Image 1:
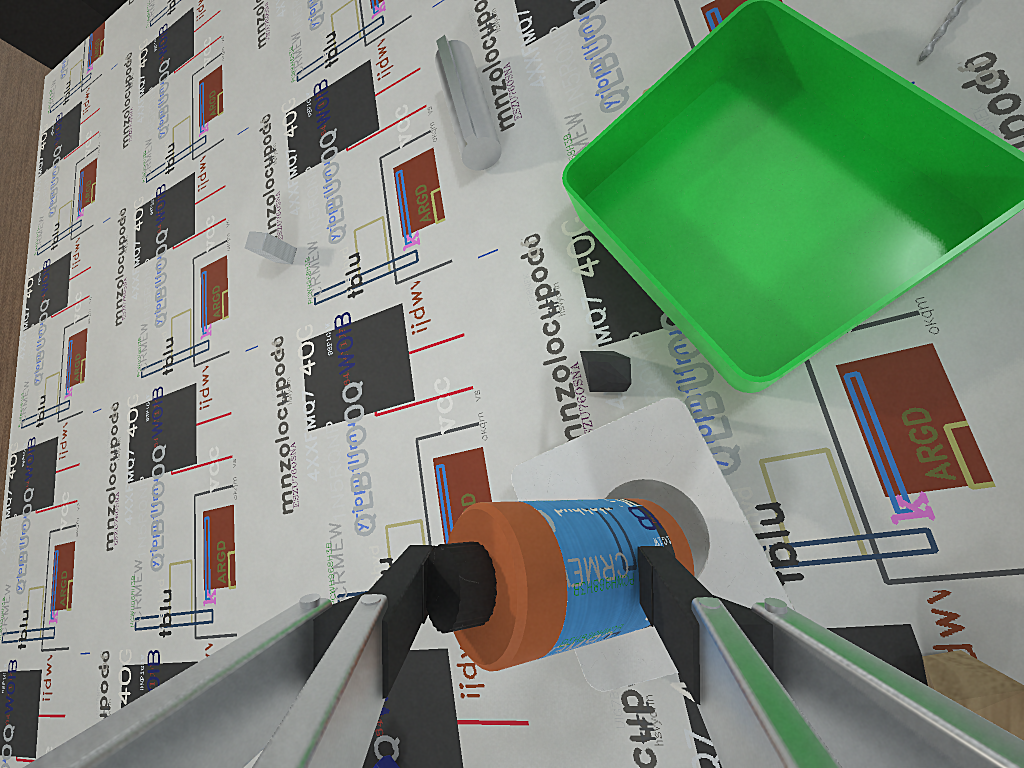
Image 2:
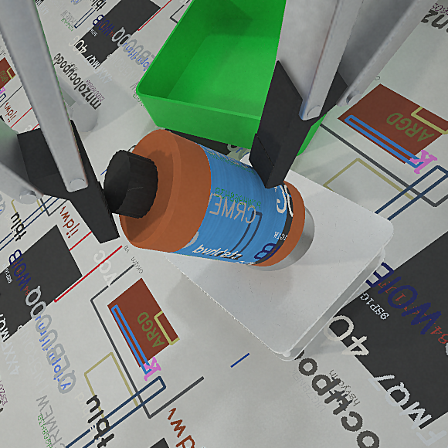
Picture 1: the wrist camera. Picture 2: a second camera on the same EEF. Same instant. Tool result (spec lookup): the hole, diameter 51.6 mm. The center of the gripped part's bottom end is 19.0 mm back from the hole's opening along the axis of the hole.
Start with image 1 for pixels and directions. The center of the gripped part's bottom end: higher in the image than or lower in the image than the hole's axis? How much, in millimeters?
Lower, 5.5 mm

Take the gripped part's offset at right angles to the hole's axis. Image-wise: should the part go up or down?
Up

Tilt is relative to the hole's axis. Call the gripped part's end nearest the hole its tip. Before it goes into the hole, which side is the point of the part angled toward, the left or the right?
It's angled toward the right.

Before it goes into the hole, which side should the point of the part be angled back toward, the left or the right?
It should be angled back toward the left.

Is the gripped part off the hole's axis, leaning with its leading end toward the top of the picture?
No

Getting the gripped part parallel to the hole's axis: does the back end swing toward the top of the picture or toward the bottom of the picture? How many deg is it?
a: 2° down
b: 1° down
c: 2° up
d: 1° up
a
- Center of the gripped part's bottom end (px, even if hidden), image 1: [644, 557]
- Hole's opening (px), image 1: [648, 536]
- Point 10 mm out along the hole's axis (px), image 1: [646, 540]
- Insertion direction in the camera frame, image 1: [0.38, 0.15, 0.91]
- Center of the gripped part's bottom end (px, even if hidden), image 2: [269, 224]
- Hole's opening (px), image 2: [270, 232]
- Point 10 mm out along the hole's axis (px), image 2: [267, 224]
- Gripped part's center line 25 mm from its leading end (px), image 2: [238, 215]
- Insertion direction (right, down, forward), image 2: [0.38, 0.30, 0.88]
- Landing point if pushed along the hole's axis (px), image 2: [274, 239]
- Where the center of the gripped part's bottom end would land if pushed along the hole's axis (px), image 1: [648, 548]

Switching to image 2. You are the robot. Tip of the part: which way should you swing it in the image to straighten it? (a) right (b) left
b

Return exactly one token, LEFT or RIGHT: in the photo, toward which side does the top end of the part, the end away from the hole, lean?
LEFT
